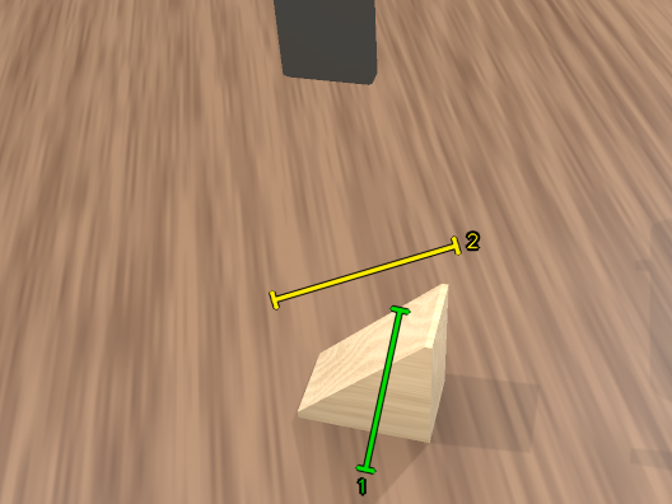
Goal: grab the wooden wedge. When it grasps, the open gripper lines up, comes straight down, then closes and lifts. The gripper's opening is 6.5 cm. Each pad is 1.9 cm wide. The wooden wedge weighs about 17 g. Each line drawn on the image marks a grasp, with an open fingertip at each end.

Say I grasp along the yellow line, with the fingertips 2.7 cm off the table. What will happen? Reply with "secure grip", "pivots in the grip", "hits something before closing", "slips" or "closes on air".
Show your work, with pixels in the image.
Open fingertips: [274, 300] and [456, 245]
Way in: clear.
Between the pads: nothing. They close 1.2 cm to the side of it.
Answer: closes on air
